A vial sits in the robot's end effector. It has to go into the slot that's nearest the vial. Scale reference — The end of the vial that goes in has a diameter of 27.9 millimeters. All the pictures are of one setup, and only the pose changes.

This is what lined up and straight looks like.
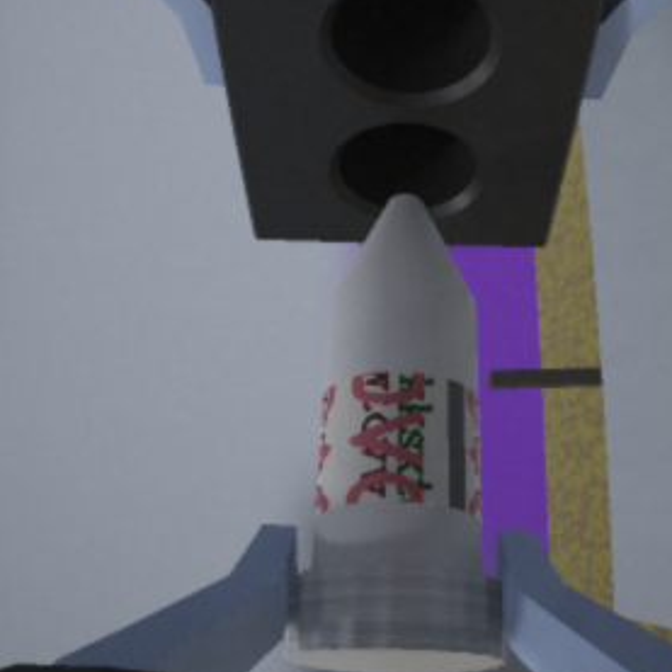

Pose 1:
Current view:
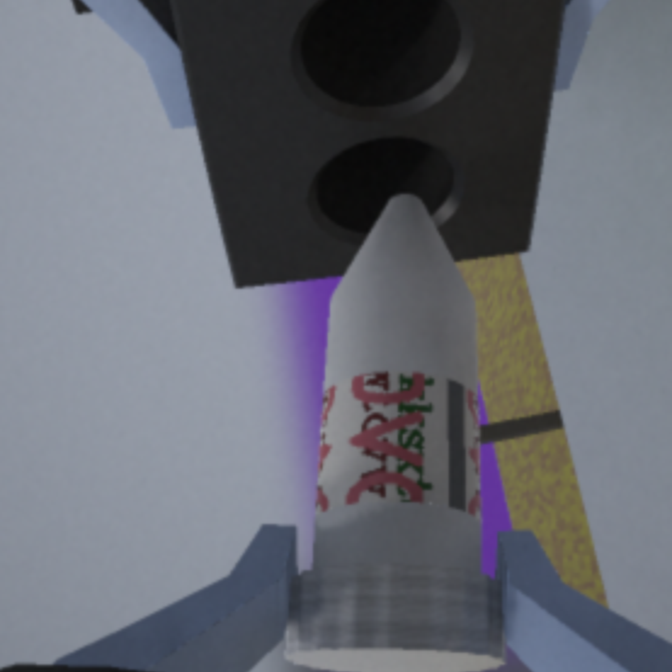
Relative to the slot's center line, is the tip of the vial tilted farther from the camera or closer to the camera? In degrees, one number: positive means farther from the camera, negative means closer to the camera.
-4

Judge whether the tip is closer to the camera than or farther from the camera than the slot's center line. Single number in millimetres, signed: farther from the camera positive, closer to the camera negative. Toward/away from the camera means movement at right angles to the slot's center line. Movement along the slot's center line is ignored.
0.4

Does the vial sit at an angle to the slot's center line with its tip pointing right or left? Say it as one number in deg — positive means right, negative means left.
11
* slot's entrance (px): (386, 195)
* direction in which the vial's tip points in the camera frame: [0.01, -0.76, 0.65]

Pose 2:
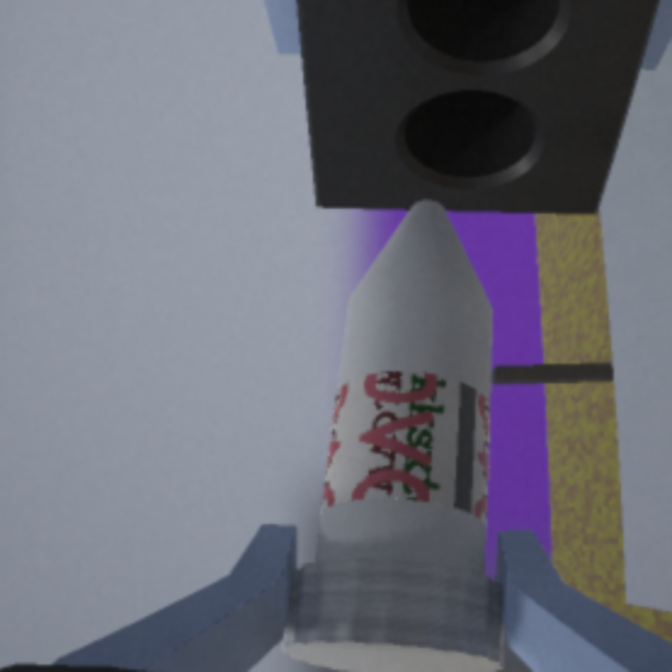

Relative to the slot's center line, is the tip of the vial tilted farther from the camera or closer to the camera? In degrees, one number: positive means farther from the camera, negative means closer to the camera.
2

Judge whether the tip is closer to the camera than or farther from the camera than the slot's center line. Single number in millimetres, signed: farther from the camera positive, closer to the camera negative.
0.3

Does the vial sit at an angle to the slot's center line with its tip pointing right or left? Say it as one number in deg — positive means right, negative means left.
3
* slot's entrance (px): (470, 142)
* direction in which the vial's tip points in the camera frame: [0.06, -0.74, 0.67]

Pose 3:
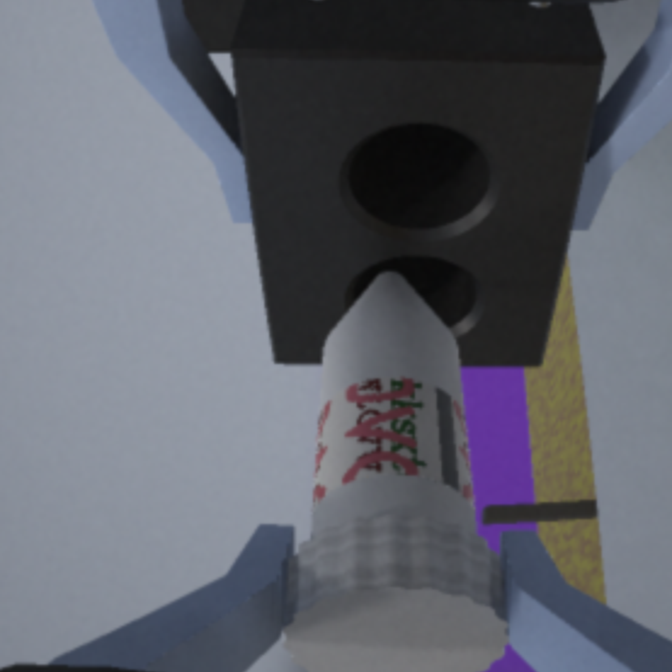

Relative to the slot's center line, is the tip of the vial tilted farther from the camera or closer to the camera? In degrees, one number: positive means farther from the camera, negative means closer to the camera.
11

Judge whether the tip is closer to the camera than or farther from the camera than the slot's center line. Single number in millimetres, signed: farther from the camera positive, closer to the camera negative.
-8.0

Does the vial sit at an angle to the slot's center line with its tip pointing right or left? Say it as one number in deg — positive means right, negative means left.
-1
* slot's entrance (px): (414, 303)
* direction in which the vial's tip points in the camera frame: [-0.04, -0.49, 0.87]

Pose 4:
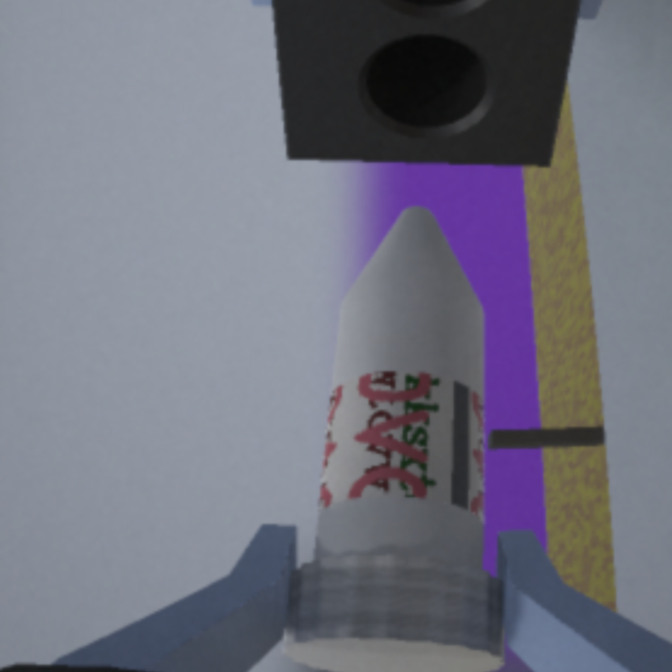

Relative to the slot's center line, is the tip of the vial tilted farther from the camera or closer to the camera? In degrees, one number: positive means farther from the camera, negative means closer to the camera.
-1

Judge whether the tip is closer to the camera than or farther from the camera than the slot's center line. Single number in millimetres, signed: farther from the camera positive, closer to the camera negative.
1.9

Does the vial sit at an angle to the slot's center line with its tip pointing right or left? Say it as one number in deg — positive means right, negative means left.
2
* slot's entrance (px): (426, 88)
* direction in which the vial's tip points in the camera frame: [0.04, -0.72, 0.69]
